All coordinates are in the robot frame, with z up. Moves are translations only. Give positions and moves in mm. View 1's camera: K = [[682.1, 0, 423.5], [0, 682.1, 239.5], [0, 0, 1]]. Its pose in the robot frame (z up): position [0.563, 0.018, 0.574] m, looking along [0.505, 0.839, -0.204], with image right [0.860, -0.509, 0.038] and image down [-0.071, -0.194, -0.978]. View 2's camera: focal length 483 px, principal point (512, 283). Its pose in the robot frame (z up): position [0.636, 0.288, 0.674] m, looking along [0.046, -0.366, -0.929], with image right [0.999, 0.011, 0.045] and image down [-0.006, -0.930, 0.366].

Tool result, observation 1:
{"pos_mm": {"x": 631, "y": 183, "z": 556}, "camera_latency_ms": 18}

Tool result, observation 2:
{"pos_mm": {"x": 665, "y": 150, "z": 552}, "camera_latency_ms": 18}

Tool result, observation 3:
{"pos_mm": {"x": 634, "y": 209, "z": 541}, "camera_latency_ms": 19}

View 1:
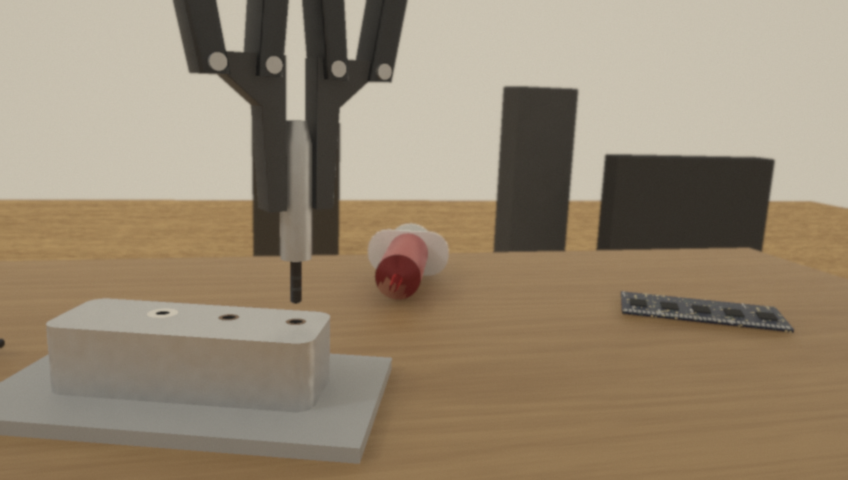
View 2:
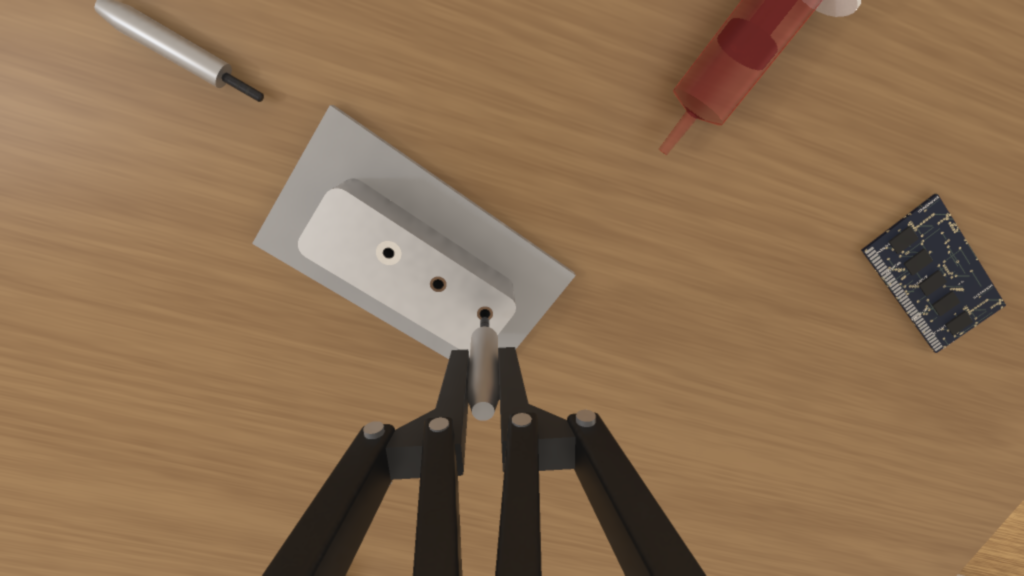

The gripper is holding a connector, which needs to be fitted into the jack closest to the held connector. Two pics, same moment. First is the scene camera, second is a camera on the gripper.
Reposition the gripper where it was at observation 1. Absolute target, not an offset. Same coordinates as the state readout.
{"x": 631, "y": 183, "z": 556}
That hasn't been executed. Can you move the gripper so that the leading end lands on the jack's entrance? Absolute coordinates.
{"x": 634, "y": 209, "z": 535}
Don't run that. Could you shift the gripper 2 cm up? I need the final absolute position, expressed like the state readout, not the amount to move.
{"x": 634, "y": 209, "z": 561}
